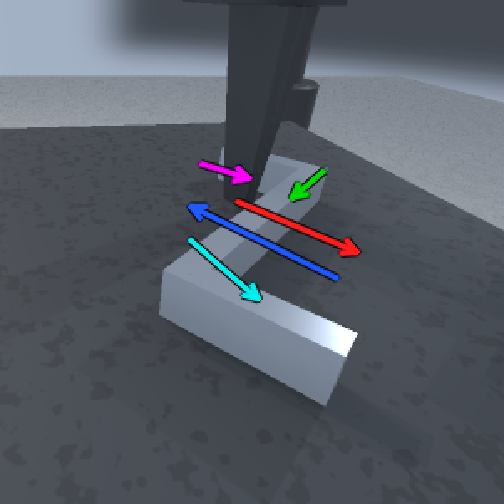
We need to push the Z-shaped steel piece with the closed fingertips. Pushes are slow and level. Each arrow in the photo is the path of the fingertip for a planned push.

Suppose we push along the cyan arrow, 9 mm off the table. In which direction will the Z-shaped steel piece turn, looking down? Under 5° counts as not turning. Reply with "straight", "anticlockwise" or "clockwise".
anticlockwise
